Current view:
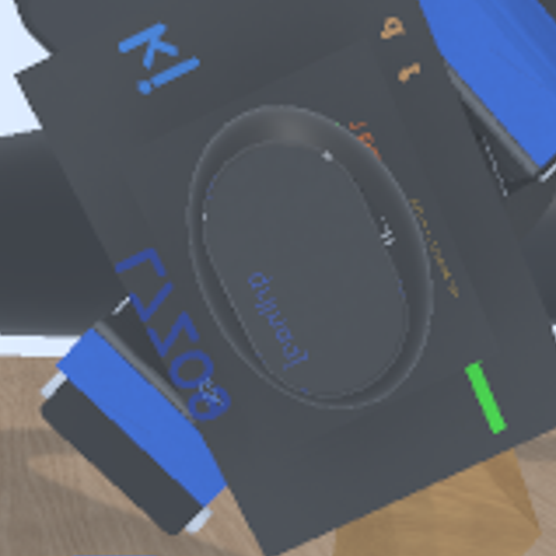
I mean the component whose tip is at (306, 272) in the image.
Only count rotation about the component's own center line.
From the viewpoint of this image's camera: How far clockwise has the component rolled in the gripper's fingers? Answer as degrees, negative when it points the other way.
+20
